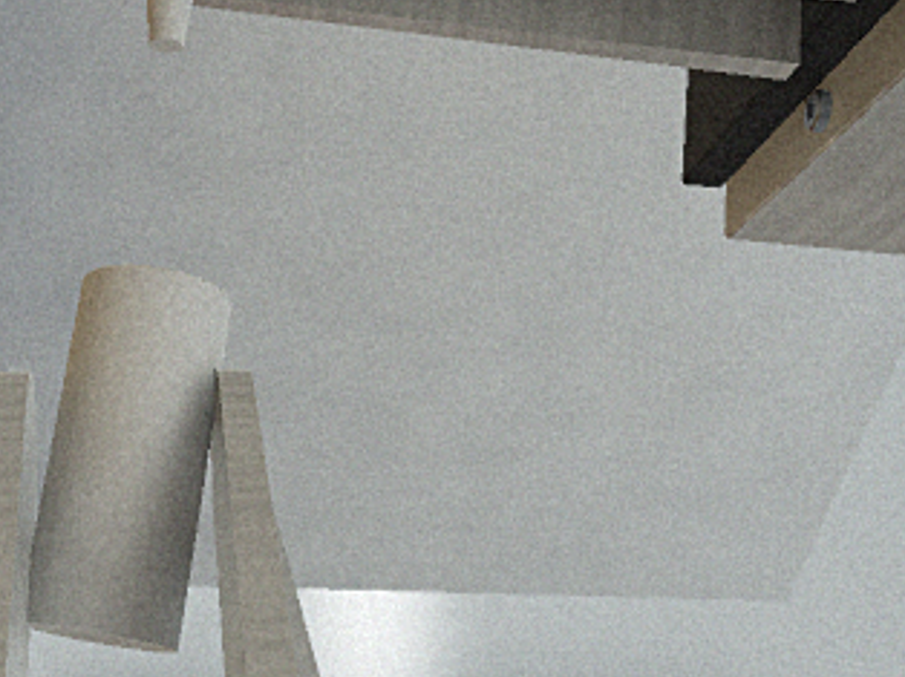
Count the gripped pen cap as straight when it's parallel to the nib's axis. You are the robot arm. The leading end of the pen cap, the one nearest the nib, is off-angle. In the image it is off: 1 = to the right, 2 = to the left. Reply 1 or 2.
1

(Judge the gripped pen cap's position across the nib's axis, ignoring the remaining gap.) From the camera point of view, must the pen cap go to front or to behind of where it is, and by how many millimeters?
To front, 2 mm

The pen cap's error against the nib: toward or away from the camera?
Away

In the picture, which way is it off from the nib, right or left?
right

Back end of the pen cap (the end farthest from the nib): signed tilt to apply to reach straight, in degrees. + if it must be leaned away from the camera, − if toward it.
4.9°

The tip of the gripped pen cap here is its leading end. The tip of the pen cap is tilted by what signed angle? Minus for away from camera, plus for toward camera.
-4.9°

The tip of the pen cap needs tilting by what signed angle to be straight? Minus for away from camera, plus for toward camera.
+4.9°
